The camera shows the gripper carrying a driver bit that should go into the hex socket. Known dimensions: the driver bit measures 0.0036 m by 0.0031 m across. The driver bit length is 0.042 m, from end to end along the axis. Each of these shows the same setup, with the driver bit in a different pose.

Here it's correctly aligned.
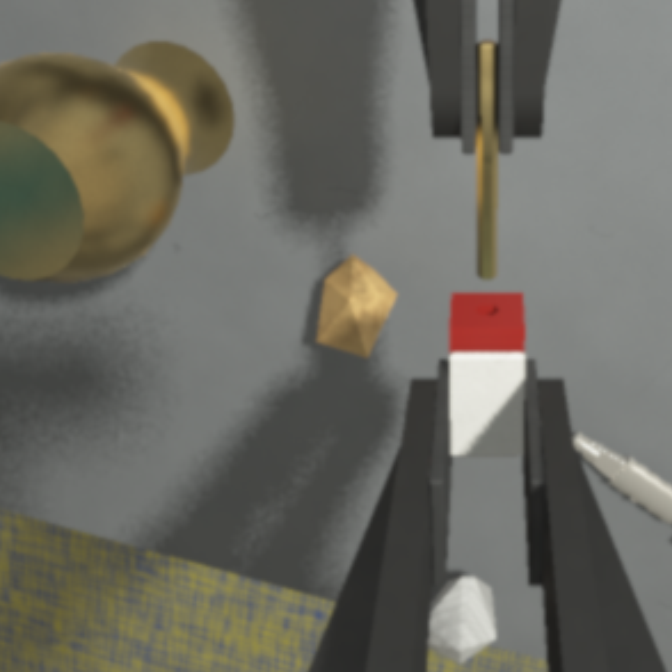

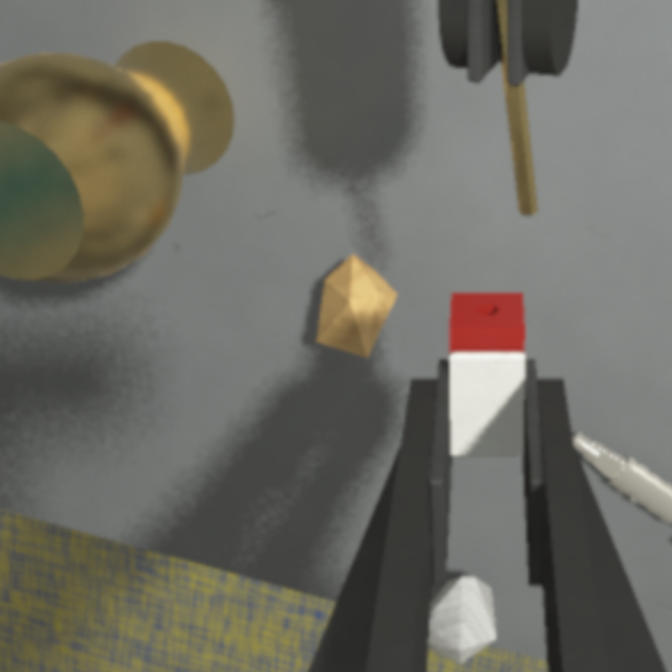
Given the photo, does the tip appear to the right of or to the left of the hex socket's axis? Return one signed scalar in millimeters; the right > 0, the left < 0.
+7
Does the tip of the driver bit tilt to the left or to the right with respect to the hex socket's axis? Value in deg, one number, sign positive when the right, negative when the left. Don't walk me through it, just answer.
+7
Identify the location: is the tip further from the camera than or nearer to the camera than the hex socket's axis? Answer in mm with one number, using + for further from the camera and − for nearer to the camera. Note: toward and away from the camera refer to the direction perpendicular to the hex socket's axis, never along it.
+8
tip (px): (528, 212)
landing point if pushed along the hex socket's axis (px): (526, 290)

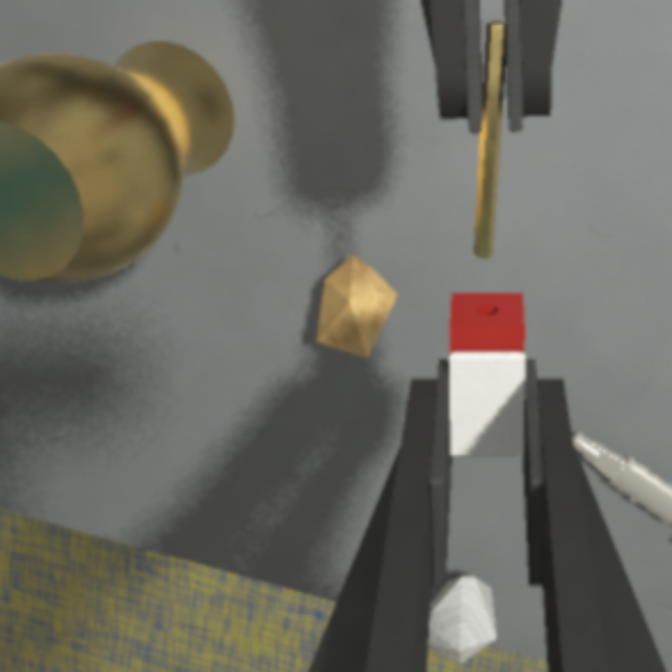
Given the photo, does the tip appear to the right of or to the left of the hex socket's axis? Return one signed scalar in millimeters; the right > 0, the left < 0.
-1
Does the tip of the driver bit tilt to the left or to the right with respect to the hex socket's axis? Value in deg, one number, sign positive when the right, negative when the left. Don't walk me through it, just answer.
-3
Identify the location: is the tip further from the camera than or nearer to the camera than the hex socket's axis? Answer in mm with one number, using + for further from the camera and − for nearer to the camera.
+4
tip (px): (483, 255)
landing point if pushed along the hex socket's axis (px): (483, 299)

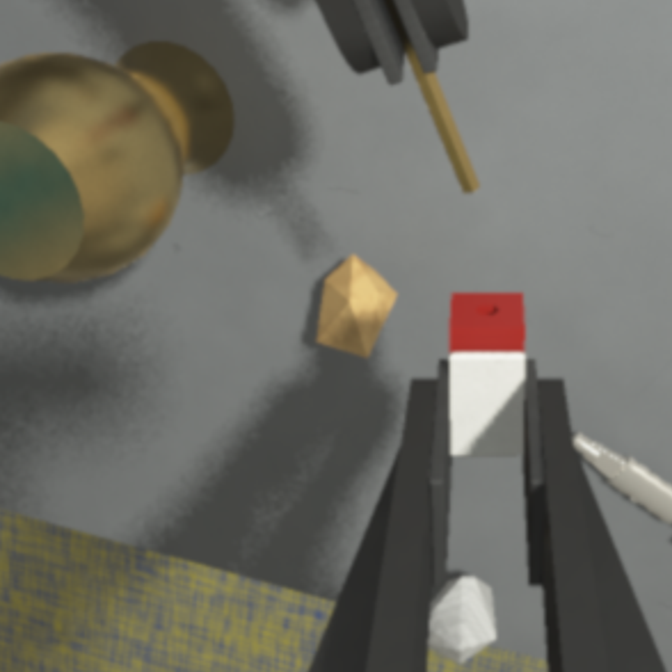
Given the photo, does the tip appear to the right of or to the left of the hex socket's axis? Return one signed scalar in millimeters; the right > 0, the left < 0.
-3
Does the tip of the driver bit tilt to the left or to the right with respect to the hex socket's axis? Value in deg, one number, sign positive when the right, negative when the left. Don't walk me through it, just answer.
+18
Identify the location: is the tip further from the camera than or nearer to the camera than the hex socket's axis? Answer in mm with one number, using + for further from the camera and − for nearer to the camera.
-1
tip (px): (471, 188)
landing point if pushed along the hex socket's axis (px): (472, 314)

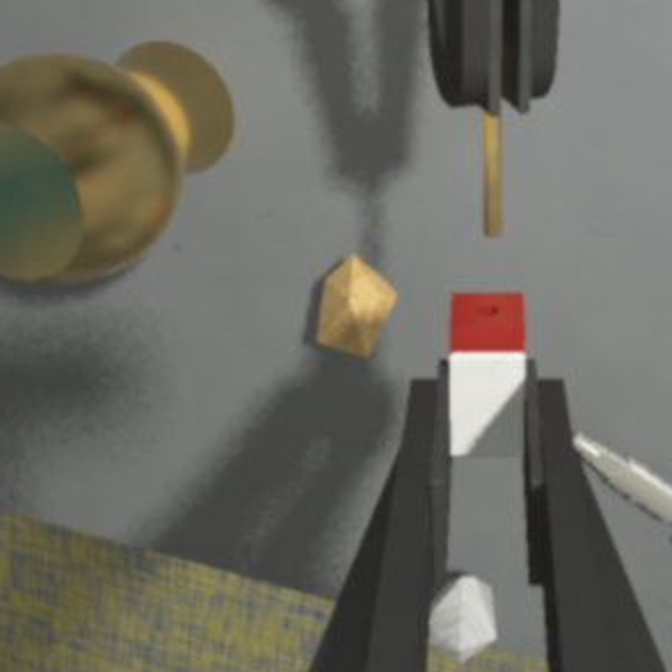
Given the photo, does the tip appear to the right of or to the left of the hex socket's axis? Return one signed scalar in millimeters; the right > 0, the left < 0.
+1
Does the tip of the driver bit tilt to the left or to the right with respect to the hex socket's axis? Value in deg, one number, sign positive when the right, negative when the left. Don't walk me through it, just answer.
+1
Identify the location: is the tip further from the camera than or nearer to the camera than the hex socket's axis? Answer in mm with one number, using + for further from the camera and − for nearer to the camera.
+20
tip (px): (493, 235)
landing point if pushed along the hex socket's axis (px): (493, 260)

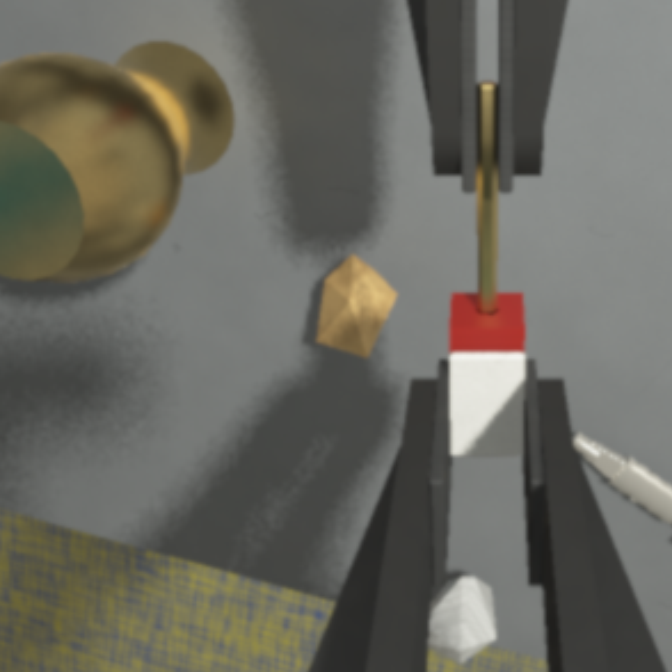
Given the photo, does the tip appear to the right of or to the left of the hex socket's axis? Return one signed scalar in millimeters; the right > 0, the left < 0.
0
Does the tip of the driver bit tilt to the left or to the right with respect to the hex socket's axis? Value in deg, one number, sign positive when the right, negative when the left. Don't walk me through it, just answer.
0
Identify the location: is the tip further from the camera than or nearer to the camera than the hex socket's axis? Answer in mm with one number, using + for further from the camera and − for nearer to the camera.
0
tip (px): (487, 309)
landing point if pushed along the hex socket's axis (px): (487, 309)
